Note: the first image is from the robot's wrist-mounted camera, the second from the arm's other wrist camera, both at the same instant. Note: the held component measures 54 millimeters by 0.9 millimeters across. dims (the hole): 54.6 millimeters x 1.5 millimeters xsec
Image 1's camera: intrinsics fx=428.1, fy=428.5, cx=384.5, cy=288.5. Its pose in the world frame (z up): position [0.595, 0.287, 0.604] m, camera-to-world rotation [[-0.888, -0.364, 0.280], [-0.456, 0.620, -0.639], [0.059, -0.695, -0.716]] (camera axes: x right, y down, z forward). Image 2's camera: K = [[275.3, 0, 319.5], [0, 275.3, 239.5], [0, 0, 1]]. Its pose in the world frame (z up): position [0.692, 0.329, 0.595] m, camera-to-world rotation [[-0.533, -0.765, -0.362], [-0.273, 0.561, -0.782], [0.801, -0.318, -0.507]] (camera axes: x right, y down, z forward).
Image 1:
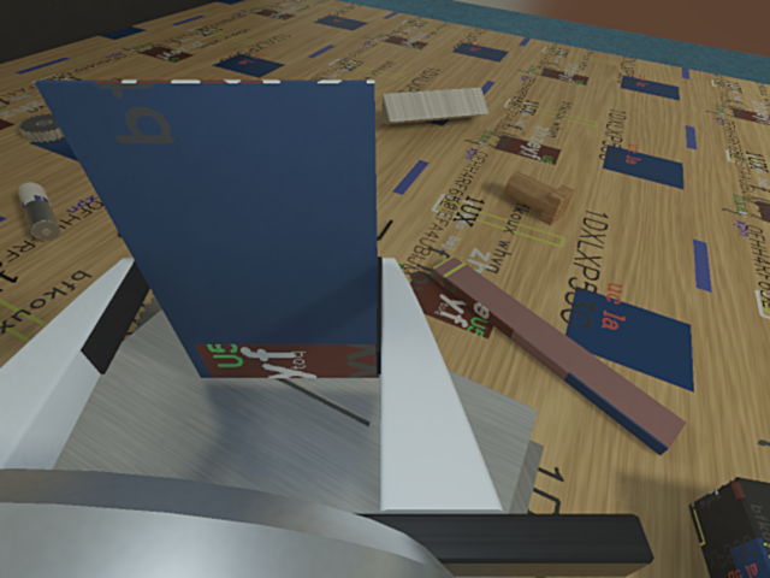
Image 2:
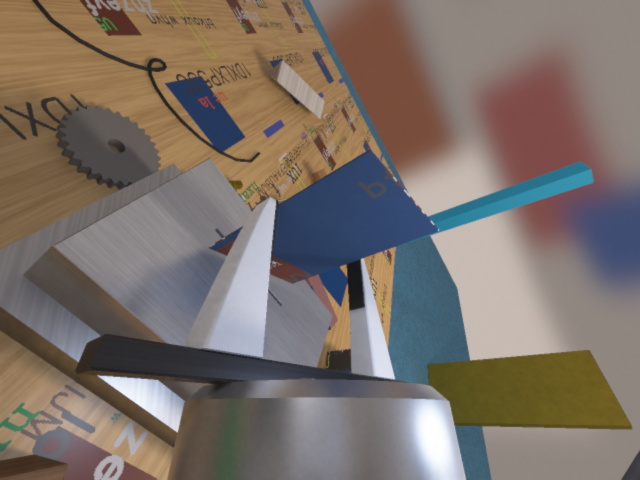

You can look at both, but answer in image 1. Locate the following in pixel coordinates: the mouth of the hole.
(291, 383)
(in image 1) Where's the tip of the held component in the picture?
(290, 377)
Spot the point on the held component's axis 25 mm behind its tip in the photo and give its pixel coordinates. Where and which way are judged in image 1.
(275, 324)
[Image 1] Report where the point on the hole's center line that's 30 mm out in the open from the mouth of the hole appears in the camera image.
(280, 321)
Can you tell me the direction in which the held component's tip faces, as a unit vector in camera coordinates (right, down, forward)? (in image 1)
[0.00, 0.70, 0.72]
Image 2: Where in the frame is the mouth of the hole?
(251, 269)
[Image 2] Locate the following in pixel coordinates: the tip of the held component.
(255, 267)
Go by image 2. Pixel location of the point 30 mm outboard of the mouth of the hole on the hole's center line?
(293, 252)
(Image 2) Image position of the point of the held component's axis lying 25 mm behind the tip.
(289, 252)
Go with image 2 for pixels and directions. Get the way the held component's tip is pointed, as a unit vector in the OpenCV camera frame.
[-0.76, 0.34, 0.55]
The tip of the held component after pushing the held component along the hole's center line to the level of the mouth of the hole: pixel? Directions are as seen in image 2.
(251, 269)
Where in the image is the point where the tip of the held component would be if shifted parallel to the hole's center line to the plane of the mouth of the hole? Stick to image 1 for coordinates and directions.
(291, 383)
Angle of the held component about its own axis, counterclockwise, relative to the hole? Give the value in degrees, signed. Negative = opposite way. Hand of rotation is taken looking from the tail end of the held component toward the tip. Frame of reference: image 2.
+27
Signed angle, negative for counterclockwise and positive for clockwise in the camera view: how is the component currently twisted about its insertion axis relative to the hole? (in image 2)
-27°
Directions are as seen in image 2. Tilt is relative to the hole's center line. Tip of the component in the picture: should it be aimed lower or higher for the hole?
higher
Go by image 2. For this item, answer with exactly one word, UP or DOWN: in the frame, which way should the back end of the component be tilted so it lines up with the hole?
DOWN
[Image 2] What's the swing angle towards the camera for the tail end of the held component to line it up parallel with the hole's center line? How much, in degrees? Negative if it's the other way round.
-3
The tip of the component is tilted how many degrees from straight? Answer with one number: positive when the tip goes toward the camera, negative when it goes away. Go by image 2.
-3°
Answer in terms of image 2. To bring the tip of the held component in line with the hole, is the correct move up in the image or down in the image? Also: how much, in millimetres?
0.1 mm down
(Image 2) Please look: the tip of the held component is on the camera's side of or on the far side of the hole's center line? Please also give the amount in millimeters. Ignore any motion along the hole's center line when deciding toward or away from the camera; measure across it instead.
0.0 mm
